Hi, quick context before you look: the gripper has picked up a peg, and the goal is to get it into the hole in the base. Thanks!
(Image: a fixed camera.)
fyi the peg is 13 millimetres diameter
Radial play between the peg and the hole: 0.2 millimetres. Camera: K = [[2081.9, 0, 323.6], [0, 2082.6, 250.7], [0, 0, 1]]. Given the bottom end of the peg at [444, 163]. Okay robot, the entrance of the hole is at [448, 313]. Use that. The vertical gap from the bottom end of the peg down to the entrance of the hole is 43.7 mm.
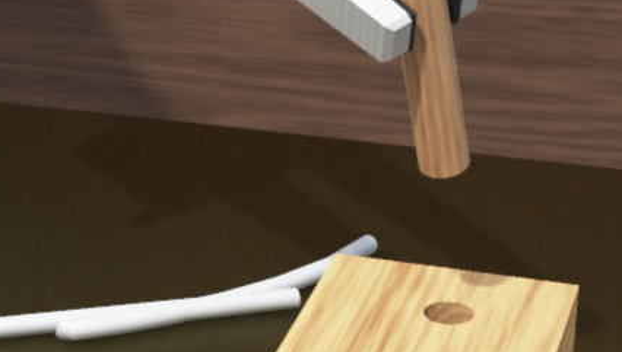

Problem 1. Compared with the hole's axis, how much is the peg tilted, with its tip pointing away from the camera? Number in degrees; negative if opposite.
+13.2
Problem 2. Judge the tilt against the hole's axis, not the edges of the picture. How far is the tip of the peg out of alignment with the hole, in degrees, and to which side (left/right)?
9.5 degrees, right
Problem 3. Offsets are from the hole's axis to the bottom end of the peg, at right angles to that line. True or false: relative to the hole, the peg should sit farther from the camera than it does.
True
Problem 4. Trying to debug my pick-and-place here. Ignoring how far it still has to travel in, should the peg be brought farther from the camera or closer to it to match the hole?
Farther
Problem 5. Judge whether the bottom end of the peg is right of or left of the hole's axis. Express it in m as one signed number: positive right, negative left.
-0.0032
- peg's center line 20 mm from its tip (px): [434, 97]
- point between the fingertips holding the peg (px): [436, 19]
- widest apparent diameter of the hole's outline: 51 px
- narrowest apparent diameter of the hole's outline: 23 px
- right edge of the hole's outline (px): [474, 314]
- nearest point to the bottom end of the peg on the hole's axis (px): [457, 159]
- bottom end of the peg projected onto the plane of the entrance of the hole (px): [436, 316]
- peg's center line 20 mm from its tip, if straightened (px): [448, 88]
